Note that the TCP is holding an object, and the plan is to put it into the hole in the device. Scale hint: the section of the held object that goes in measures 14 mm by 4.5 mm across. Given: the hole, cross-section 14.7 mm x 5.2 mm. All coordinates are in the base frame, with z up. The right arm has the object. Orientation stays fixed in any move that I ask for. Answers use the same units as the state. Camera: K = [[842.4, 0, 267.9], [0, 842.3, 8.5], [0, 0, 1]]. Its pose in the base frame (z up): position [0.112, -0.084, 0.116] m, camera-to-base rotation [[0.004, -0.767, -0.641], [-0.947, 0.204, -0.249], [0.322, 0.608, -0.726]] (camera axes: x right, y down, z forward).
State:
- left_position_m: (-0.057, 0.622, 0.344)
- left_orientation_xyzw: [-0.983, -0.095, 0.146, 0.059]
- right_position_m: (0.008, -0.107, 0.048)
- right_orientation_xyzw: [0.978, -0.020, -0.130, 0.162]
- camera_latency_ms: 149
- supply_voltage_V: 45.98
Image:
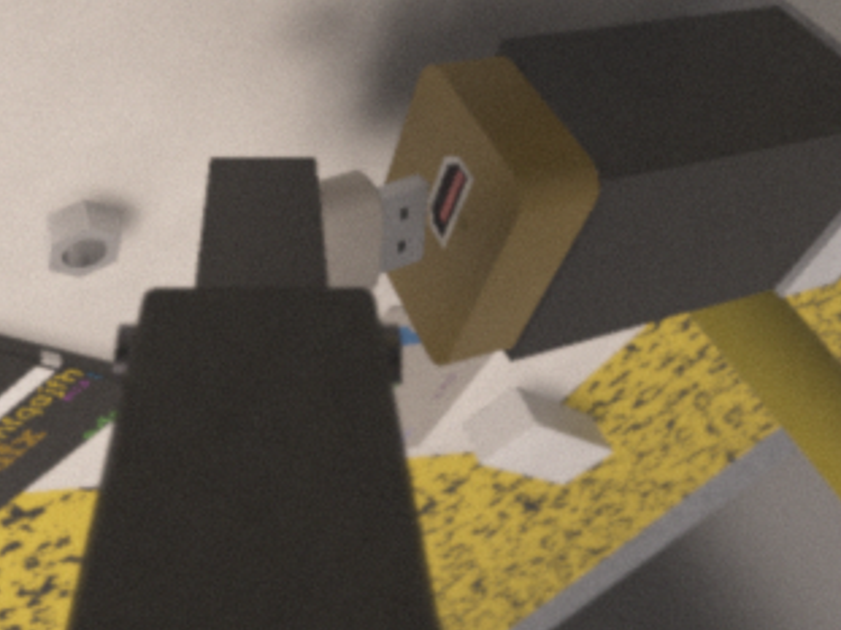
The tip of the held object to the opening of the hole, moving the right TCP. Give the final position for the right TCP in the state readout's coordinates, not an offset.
(0.006, -0.114, 0.045)

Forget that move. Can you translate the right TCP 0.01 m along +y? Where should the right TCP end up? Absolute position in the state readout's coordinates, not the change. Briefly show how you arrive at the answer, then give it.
Now at (0.008, -0.107, 0.048)
Move by (0.000, 0.010, 0.000)
x: 0.008 + 0.000 = 0.008
y: -0.107 + 0.010 = -0.097
z: 0.048 + 0.000 = 0.048
So: (0.008, -0.097, 0.048)

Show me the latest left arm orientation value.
[-0.983, -0.095, 0.146, 0.059]
